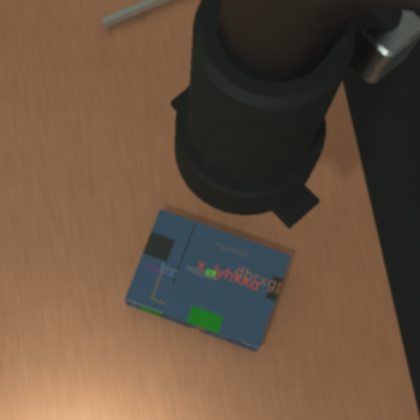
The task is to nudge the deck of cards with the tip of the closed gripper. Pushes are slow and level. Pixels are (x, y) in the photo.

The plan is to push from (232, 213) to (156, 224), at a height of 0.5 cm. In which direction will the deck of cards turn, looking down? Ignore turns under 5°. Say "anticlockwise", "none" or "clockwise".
anticlockwise
